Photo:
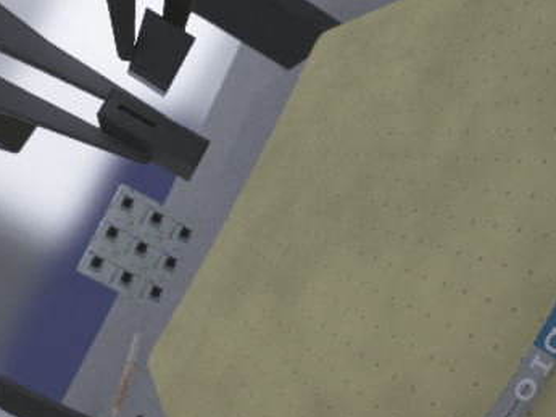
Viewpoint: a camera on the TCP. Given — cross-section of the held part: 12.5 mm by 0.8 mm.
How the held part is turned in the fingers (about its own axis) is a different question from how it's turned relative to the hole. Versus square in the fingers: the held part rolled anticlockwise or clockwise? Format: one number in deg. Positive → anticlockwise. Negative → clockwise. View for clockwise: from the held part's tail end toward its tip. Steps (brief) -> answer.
Across its tip, its midline runs from (127, 72) to (164, 96)
Square in the fingers, that would run from (123, 81) to (167, 87)
So it's rolled about 27° clockwise
Final answer: -27
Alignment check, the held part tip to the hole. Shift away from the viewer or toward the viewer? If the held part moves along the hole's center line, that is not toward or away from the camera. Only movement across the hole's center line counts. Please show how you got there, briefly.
Tip at (145, 84), hole at (136, 115)
Gap along the axis ≈ 23.7 mm
Pushed straight in, it lands at (144, 110)
Its miss has a component of 5.4 px away from the viewer
Scale that way ≈ 2.99 px/mm
Offset = 5.4 / 2.99 = 1.8 mm
Final answer: toward
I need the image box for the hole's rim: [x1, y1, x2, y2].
[117, 104, 155, 127]
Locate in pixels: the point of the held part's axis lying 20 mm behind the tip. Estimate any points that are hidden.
(156, 58)
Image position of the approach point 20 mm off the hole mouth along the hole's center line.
(136, 94)
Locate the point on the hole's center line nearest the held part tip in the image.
(136, 90)
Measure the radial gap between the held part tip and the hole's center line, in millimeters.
3.2
